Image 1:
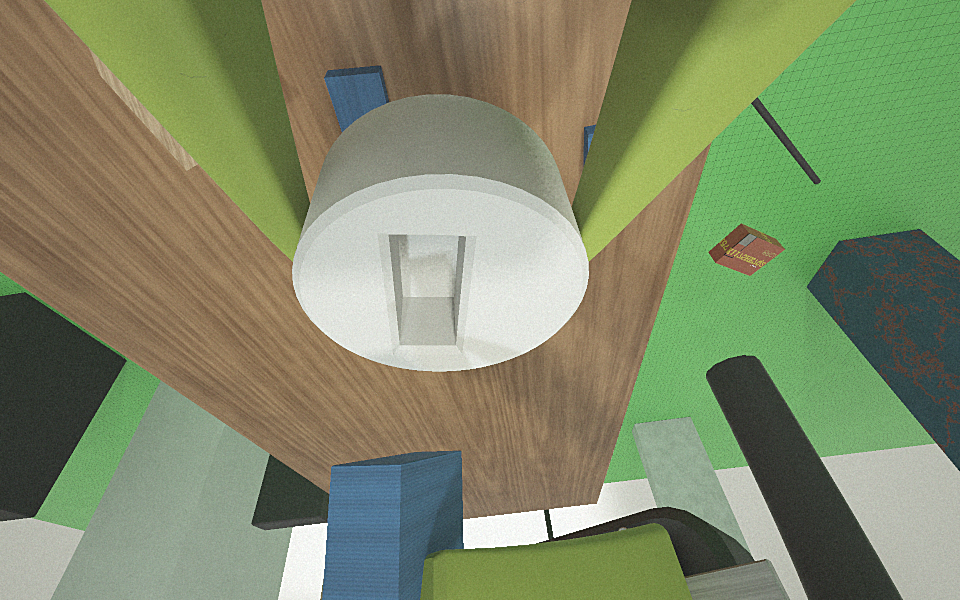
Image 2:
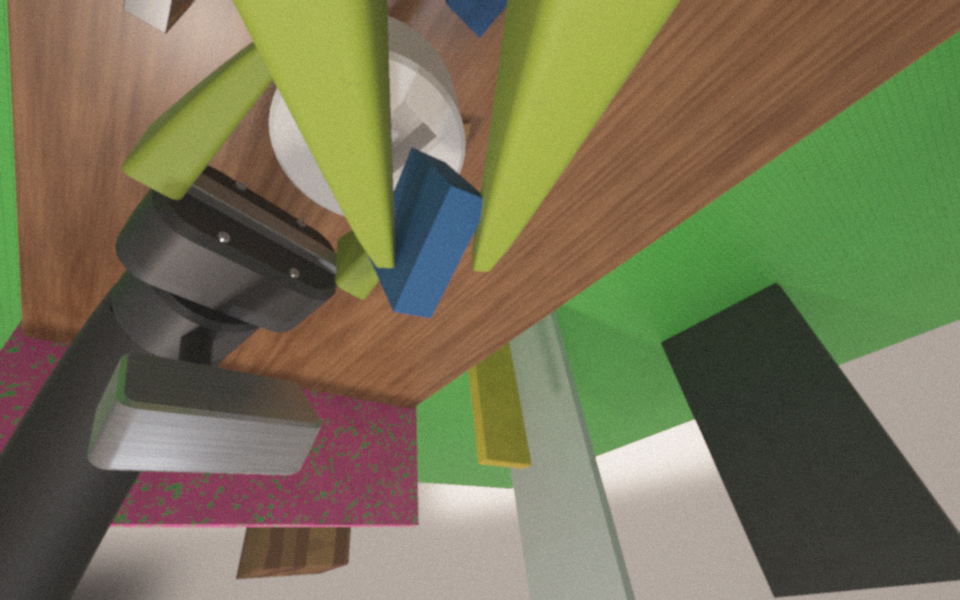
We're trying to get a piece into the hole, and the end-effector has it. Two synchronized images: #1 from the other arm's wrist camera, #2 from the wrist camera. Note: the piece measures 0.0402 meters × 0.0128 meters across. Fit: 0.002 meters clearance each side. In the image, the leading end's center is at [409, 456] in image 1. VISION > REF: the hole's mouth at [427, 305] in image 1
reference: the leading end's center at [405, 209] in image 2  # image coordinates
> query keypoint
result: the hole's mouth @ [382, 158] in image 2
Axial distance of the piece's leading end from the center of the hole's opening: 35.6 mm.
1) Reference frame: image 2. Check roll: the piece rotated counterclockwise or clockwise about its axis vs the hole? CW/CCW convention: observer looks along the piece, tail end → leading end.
counterclockwise

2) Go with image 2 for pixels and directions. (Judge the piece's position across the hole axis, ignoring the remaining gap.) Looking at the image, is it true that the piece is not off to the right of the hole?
No

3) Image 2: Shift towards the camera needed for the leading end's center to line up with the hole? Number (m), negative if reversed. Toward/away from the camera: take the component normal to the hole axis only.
-0.0031

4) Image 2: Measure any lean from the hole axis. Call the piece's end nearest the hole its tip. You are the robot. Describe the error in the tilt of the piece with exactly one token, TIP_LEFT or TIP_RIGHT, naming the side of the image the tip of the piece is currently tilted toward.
TIP_LEFT

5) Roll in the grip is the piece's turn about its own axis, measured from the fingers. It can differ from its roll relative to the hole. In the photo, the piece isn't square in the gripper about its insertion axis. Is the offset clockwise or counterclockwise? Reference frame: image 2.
Clockwise

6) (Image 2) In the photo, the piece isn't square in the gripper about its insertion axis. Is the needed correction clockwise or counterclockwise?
Counterclockwise

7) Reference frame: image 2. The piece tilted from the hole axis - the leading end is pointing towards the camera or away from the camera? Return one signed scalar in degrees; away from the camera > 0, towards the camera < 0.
16

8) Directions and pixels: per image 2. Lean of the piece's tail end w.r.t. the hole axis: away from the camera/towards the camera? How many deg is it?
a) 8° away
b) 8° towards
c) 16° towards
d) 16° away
c

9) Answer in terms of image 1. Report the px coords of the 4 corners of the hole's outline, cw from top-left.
[387, 240], [466, 242], [456, 350], [399, 351]

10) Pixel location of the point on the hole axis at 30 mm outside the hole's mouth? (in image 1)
[426, 416]

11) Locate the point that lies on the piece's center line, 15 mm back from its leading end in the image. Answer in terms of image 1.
[408, 534]

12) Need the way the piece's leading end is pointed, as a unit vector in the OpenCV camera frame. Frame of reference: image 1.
[-0.04, -0.95, 0.31]

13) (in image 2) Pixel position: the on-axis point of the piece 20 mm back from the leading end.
[423, 234]

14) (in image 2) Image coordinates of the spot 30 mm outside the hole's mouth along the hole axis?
[382, 205]

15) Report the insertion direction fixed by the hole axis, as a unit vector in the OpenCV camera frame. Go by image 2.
[-0.14, -0.78, 0.61]

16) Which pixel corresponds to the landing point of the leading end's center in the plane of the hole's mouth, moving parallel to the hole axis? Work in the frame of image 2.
[402, 152]

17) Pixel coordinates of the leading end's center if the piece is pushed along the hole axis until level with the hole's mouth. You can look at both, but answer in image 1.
[414, 323]

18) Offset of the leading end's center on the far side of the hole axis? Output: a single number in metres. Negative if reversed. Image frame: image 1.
0.0079

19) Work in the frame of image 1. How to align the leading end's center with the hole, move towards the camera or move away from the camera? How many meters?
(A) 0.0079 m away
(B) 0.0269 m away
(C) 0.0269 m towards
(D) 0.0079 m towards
D
